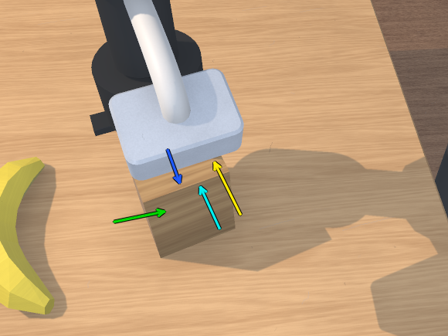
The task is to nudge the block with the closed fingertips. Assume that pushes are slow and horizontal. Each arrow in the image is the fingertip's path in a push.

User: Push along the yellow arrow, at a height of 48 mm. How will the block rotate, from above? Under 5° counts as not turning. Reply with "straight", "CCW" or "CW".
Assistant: CCW
